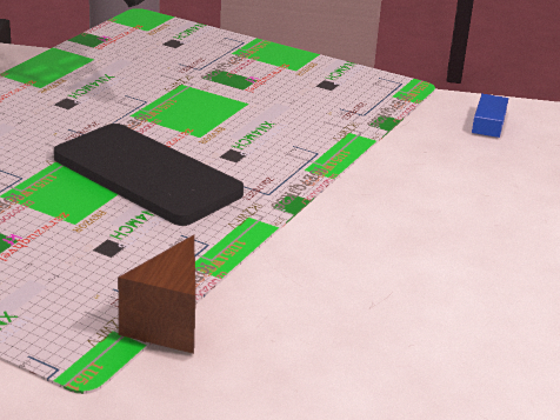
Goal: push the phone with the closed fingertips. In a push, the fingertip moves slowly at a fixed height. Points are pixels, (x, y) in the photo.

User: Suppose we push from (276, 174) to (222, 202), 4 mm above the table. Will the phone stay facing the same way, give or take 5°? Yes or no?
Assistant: No

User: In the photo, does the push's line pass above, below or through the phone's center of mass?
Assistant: Below it

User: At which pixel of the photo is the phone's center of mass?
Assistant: (146, 171)

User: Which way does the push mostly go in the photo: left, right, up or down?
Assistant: left
